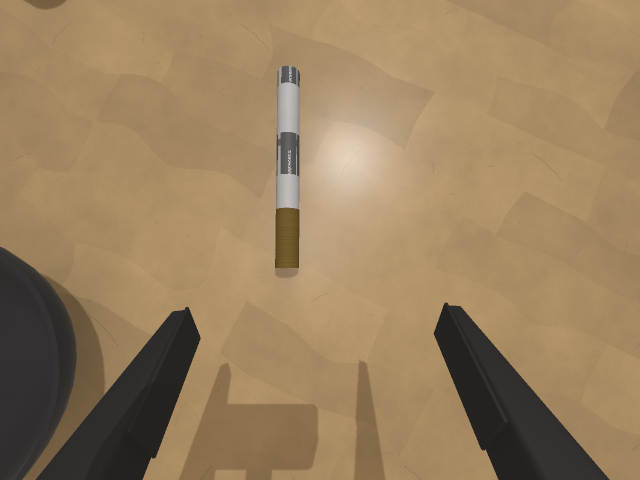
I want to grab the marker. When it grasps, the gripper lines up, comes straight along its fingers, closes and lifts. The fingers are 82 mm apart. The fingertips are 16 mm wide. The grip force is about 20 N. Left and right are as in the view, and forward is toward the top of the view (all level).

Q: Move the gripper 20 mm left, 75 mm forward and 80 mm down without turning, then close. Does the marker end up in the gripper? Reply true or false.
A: false

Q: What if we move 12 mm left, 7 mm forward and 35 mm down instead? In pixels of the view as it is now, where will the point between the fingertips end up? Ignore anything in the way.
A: (292, 291)

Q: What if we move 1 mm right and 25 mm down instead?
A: (319, 309)

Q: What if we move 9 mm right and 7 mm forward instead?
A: (343, 300)

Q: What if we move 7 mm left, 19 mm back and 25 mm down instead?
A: (300, 354)
